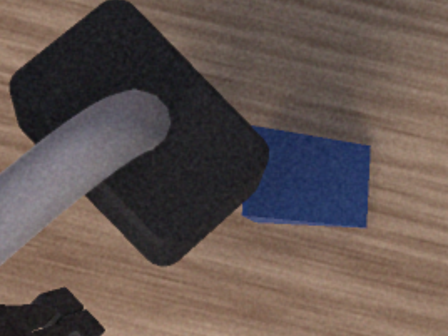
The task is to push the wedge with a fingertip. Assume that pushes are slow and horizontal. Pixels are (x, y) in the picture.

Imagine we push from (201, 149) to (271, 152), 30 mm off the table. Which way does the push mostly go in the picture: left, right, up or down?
right

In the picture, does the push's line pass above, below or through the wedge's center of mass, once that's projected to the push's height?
Above it

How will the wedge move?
It slides, and turns clockwise by about 15° (seen from above).
